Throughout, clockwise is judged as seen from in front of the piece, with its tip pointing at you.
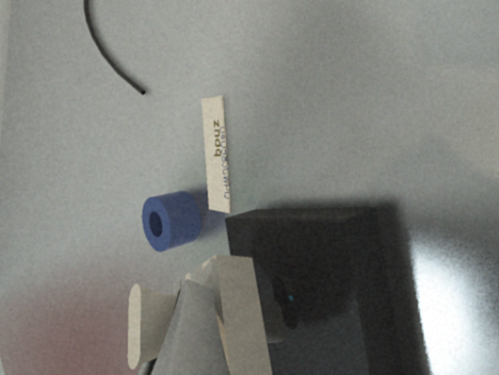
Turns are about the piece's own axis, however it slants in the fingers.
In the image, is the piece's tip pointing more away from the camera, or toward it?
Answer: away
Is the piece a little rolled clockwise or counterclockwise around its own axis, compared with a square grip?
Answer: counterclockwise
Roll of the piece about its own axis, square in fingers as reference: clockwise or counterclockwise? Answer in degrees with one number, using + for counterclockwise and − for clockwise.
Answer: 23
